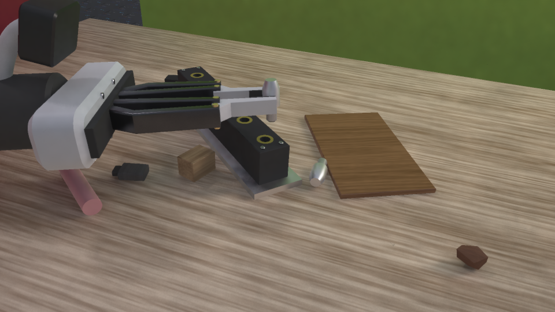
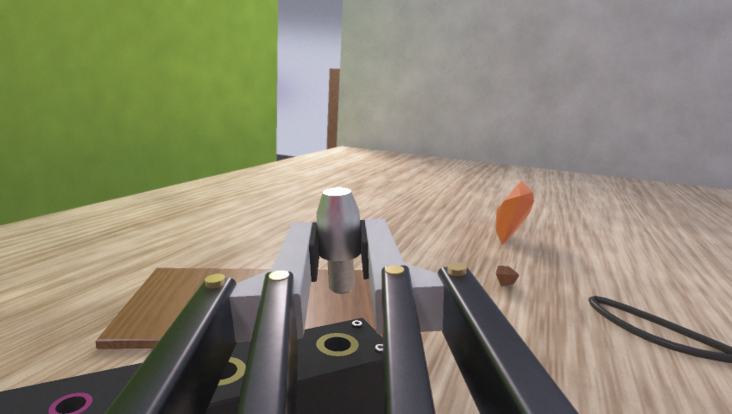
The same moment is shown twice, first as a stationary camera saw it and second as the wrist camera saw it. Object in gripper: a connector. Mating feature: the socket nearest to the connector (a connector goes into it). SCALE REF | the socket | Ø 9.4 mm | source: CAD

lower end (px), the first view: (271, 120)
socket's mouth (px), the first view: (265, 139)
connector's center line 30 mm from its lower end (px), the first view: (270, 86)
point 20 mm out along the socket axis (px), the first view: (265, 118)
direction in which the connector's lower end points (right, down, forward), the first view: [0.02, 0.88, 0.47]
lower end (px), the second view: (341, 289)
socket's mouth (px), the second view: (337, 344)
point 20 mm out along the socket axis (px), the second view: (340, 291)
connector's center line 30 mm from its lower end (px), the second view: (337, 207)
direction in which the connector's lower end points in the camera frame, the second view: [0.03, 0.95, 0.31]
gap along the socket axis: 18 mm
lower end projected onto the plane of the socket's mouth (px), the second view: (339, 336)
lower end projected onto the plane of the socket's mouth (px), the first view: (270, 139)
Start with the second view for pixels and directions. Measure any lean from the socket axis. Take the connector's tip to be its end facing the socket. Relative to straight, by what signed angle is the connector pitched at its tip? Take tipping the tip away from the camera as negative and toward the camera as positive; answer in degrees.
-3°
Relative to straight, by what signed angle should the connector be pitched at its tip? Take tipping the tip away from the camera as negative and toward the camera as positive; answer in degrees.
+3°
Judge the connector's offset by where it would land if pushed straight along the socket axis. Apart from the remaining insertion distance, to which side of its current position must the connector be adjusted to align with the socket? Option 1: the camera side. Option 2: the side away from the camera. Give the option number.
1
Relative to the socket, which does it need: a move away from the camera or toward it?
toward
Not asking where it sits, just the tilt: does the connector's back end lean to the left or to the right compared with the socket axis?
left
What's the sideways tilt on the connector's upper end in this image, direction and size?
Left, 5°
